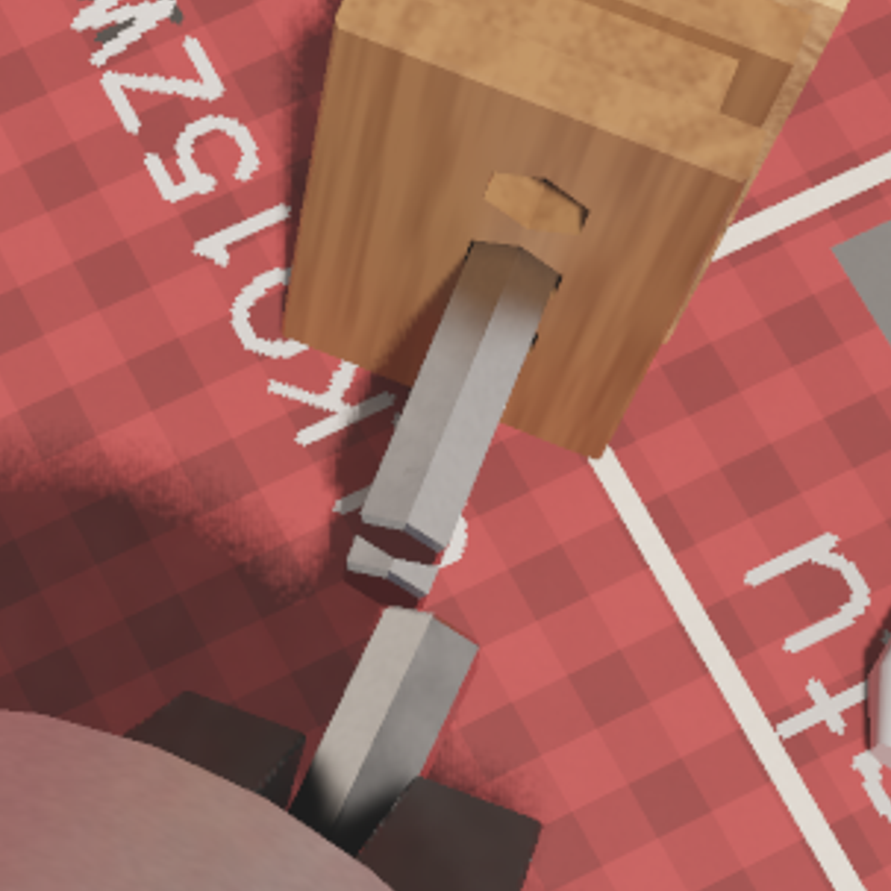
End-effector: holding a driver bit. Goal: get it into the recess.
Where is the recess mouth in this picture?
(536, 204)
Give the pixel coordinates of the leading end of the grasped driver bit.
(434, 632)
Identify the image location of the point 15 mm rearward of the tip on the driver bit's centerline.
(345, 821)
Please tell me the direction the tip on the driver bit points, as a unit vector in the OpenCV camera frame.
[0.44, -0.85, 0.30]
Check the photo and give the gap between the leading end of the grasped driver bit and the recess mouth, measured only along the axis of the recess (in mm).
34 mm
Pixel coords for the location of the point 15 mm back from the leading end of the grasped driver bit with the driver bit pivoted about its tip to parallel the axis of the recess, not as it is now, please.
(355, 827)
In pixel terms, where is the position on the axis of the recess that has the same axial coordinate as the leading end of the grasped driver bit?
(365, 615)
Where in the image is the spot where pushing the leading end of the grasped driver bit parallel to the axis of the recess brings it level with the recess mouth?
(604, 214)
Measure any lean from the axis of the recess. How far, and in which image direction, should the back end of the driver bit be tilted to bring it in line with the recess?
3° to the right
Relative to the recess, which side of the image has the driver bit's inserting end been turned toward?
Right
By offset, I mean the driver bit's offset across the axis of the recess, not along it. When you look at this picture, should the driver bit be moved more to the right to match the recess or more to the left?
left
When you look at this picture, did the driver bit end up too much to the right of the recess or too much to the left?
right
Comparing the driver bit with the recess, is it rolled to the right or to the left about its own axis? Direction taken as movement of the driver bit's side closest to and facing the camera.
Left
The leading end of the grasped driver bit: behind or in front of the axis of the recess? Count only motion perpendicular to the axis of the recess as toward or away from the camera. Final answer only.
In front
